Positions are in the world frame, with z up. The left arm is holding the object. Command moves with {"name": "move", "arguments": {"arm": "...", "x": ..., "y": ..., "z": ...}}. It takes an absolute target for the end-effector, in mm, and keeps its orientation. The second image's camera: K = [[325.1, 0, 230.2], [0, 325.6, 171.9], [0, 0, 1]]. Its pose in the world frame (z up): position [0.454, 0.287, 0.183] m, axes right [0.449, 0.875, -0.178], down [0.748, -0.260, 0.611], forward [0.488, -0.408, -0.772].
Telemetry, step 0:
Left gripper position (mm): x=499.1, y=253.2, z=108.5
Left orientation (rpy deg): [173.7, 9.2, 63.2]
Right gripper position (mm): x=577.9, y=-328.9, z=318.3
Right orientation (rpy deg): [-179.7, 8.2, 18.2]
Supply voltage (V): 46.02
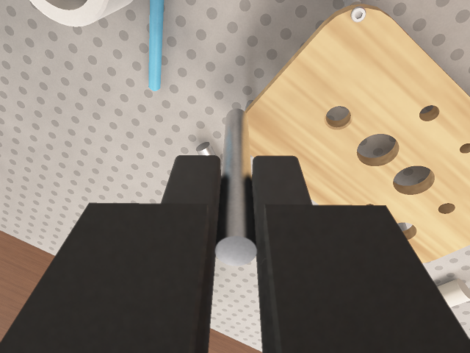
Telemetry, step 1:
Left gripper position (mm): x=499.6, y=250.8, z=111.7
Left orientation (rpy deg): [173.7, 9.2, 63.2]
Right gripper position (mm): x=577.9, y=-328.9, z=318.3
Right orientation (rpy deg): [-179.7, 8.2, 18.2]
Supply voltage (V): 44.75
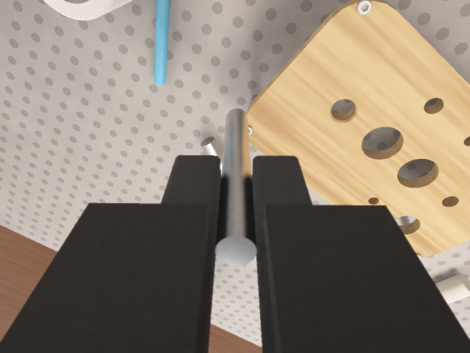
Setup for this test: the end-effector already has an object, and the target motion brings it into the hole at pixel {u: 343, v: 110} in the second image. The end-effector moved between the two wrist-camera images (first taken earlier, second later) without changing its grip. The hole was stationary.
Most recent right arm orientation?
[-179.7, 8.2, 18.2]
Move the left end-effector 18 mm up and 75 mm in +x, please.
{"name": "move", "arguments": {"arm": "left", "x": 574.6, "y": 250.8, "z": 129.7}}
